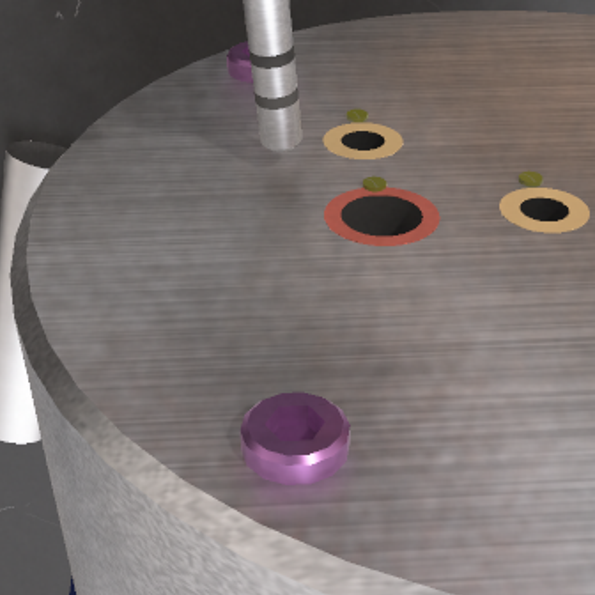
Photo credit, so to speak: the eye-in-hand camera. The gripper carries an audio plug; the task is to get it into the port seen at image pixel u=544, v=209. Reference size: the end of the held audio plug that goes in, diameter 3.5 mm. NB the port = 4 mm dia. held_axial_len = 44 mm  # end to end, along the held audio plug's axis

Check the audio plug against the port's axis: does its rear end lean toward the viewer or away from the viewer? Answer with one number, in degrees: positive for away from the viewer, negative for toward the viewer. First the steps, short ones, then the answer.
Leading end at [282, 144]
10 mm back along its center line: [269, 29]
If it were straight, that would be at [280, 24]
The difference has a component of 4.5 px toward the viewer
At about 5.06 px/mm, that's 4.5 / 5.06 = 0.9 mm
Its rear end leans asin(0.9 / 10) = 5° that way, so its leading end points away from the viewer
=> -5

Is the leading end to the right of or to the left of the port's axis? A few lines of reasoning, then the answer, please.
Leading end at [282, 144], port at [544, 209]
Gap along the axis ≈ 2.4 mm
Pushed straight in, it lands at [282, 170]
Its miss has a component of 264.1 px to the left
Scale that way ≈ 12.04 px/mm
Offset = 264.1 / 12.04 = 21.9 mm
=> left

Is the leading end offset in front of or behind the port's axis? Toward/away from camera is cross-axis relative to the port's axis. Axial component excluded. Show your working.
Leading end at [282, 144], port at [544, 209]
Gap along the axis ≈ 2.4 mm
Pushed straight in, it lands at [282, 170]
Its miss has a component of 24.9 px away from the viewer
Scale that way ≈ 5.85 px/mm
Offset = 24.9 / 5.85 = 4.3 mm
=> behind
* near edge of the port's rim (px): [545, 222]
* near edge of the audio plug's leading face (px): [280, 152]
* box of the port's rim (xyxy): [519, 197, 569, 222]
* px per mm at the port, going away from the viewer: 6.2
